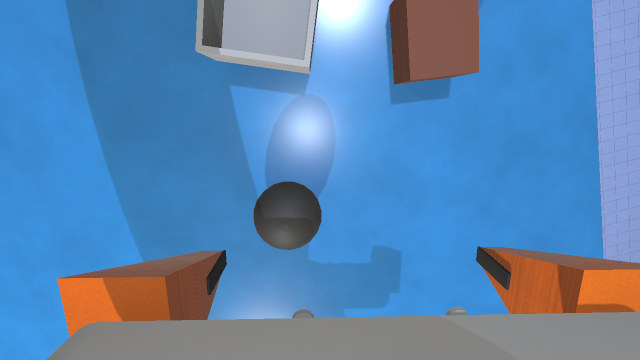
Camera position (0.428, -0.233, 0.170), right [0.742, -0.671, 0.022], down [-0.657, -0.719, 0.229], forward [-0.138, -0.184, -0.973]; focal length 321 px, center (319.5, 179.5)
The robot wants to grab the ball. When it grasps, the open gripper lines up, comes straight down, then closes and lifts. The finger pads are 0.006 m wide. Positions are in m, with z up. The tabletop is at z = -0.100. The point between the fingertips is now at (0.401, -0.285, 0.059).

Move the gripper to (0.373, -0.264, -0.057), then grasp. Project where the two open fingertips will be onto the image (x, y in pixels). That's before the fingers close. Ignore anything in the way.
(220, 188) and (351, 187)

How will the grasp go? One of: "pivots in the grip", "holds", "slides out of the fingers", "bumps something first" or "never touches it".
never touches it

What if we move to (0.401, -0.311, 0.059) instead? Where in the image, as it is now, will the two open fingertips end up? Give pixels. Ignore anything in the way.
(276, 303) and (515, 299)

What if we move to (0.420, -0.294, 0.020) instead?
(287, 209) and (479, 207)

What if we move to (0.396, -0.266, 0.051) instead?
(187, 225) and (428, 222)

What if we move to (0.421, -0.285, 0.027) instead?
(274, 198) and (476, 196)
